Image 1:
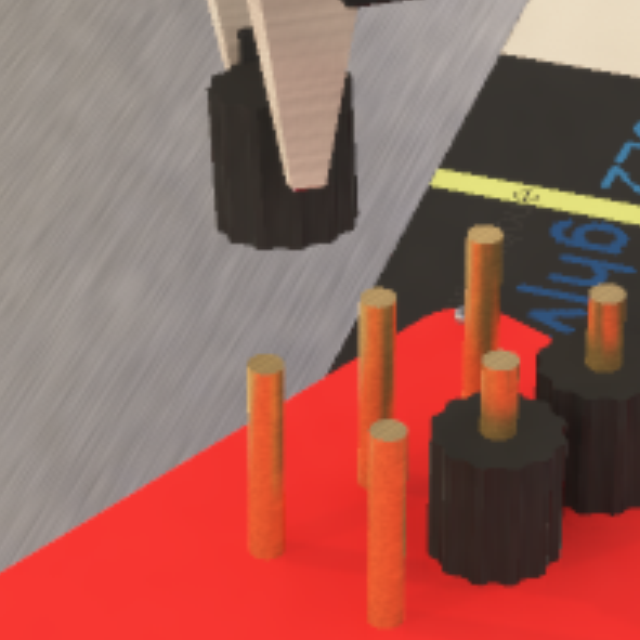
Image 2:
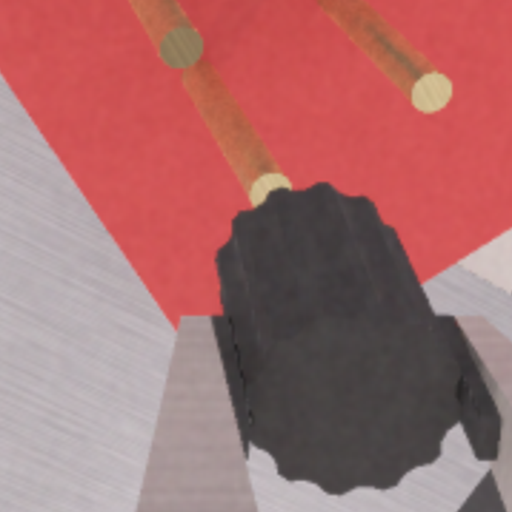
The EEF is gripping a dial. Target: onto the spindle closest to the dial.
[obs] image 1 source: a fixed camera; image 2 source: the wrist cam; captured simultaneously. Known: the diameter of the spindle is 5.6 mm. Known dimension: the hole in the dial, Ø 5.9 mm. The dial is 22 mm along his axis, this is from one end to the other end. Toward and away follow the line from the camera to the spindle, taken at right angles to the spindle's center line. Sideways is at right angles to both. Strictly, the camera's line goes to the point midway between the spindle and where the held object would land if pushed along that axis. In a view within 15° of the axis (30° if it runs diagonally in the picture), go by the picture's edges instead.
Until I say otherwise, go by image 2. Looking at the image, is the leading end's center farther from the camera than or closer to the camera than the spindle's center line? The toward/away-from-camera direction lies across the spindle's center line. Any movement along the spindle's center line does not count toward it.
closer
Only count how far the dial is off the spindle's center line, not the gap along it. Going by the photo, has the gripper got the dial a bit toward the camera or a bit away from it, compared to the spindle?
A bit toward the camera, 6 mm.
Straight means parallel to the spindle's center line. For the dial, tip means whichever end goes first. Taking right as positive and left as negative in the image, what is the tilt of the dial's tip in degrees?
8.1°
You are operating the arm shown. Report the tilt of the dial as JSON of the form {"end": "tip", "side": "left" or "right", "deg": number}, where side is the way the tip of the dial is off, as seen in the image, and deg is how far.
{"end": "tip", "side": "right", "deg": 8.1}
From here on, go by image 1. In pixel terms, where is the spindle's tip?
(265, 364)
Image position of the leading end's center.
(287, 222)
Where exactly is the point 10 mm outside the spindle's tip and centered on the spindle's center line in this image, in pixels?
(265, 308)
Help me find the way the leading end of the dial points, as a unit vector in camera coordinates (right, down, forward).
[0.08, 0.89, 0.45]
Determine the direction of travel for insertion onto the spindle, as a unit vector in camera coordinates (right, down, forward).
[0.04, 0.81, 0.58]
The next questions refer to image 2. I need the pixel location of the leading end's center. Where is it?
(308, 265)
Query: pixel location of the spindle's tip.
(270, 192)
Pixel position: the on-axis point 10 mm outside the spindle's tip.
(297, 235)
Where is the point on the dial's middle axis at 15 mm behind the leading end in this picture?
(337, 354)
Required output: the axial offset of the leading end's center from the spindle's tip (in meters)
0.022
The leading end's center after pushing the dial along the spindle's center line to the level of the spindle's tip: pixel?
(246, 164)
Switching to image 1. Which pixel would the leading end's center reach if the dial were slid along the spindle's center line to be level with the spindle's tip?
(287, 347)
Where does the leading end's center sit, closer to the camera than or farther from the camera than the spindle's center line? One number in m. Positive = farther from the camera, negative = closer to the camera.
0.004
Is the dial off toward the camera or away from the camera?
away from the camera
